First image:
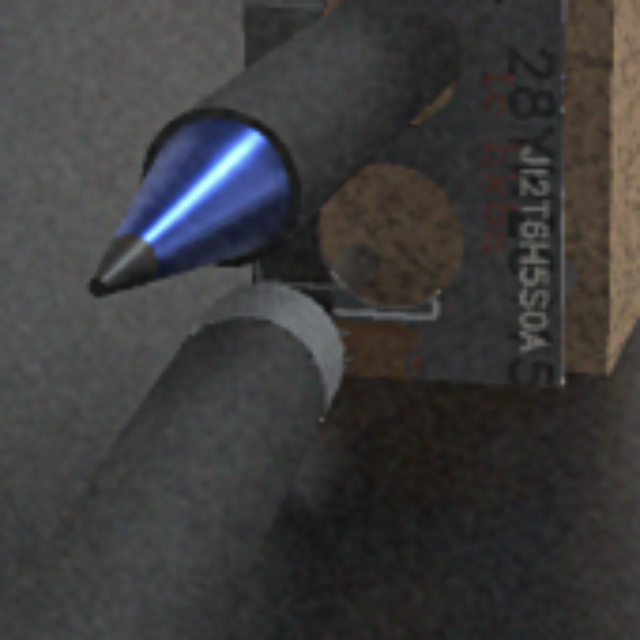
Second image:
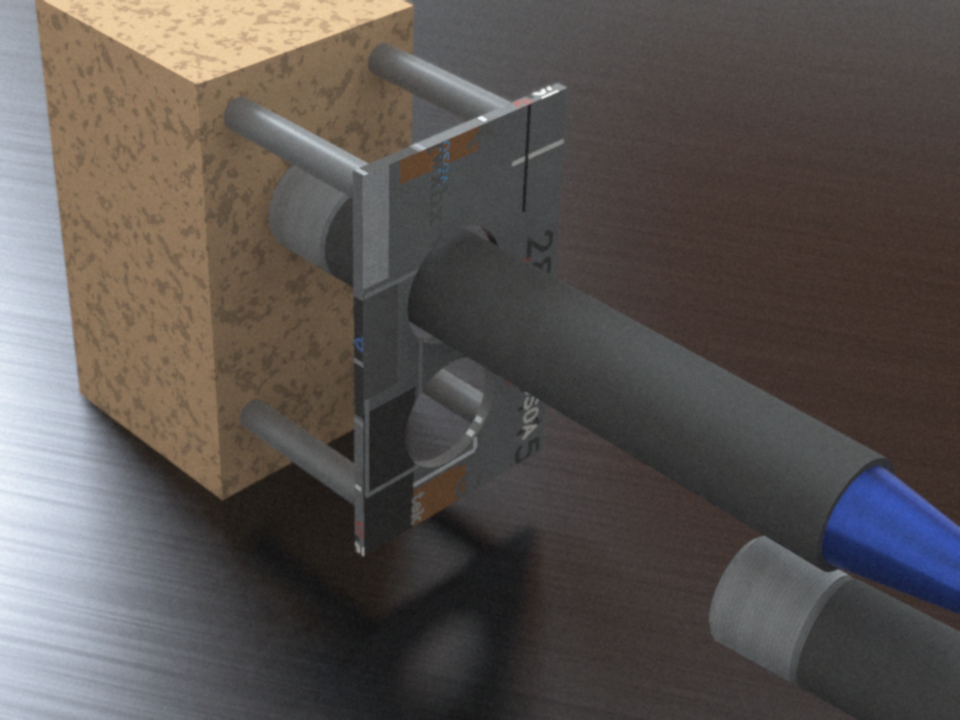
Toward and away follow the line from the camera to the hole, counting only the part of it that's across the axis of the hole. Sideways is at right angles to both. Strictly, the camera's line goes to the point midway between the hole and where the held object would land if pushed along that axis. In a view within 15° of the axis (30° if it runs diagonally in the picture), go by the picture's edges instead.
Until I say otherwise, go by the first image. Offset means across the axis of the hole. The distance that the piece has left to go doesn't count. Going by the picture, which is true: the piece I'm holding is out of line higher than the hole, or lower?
higher
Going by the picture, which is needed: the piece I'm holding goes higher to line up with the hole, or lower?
lower
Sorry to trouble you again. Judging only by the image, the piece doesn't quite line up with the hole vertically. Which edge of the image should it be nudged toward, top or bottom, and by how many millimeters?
Bottom, 1.5 mm
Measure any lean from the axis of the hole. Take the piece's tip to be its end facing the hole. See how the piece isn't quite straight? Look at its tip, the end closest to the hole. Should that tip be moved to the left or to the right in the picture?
Right
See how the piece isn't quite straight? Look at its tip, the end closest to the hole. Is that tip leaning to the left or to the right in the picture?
Left
